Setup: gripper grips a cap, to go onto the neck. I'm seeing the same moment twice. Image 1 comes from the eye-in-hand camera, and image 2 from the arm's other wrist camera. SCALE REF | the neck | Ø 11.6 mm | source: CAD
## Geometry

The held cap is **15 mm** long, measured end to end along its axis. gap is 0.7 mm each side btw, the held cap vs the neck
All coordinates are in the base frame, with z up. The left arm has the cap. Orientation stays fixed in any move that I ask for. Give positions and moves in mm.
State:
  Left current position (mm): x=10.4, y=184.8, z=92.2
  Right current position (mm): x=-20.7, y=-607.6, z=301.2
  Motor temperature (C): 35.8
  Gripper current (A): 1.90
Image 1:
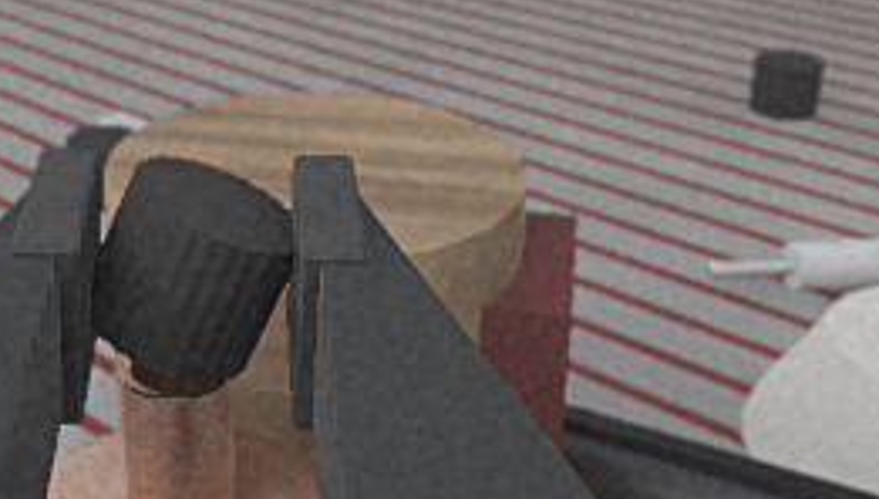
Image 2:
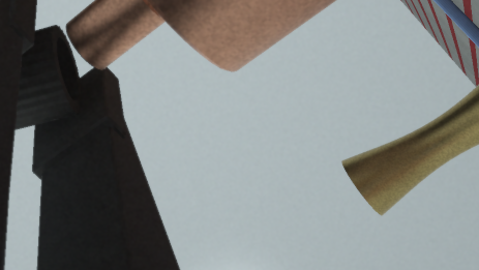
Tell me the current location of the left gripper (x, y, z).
x=10.4, y=184.8, z=92.2
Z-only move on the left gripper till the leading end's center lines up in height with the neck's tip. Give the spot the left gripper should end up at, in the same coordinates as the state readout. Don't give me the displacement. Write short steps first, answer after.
Now at x=10.4, y=184.8, z=92.2
Move by x=0.0, y=0.0, z=-5.5
x: 10.4 + 0.0 = 10.4
y: 184.8 + 0.0 = 184.8
z: 92.2 - 5.5 = 86.7
Answer: x=10.4, y=184.8, z=86.7
